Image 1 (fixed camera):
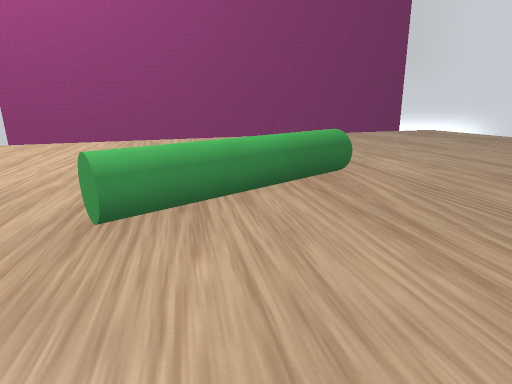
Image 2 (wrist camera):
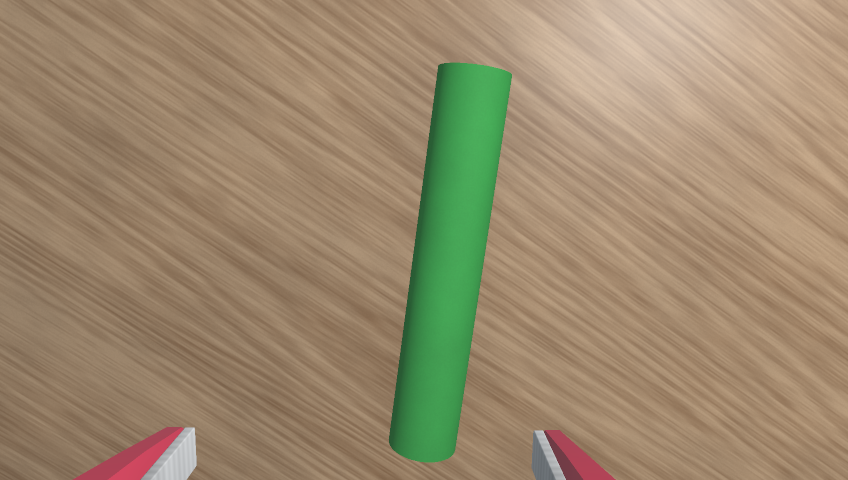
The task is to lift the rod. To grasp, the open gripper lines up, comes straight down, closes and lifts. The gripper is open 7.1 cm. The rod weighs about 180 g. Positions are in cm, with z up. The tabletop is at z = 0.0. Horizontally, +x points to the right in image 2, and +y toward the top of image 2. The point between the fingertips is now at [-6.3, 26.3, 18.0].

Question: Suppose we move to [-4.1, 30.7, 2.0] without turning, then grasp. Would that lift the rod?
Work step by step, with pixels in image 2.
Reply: Open fingertips: [366, 191] and [509, 193]
Their height above the table: 2.0 cm
Way in: clear.
The fingers overlap it by 1.6 cm from their tips.
Width at the pads: 3.5 cm
Once gripped, the pads press on it about 5° from head-on.
Weight: about 180 g
Center of mass: [447, 266], 3.8 cm horizontally from the middle of where it's gripped
The pads can hold that.
Answer: Yes

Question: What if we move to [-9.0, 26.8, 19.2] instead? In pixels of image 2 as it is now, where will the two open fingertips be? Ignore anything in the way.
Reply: [26, 453] and [403, 456]

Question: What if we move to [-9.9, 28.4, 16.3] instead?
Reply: [66, 327] and [367, 330]
